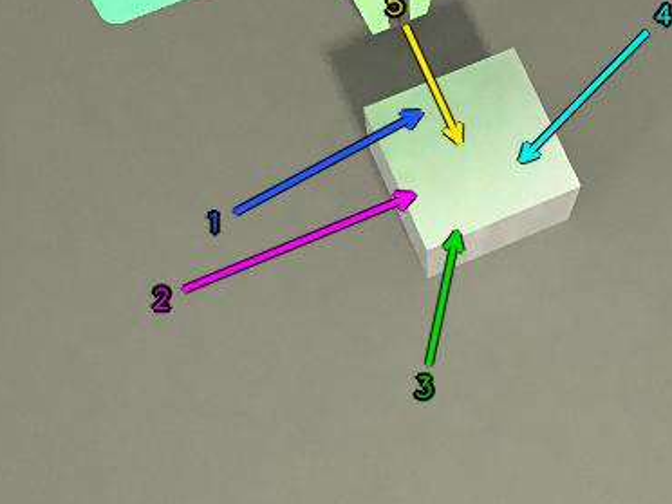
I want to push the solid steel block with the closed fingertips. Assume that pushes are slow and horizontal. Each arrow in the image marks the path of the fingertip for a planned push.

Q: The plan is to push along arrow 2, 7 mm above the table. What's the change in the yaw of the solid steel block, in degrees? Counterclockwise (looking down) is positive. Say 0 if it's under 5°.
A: 0
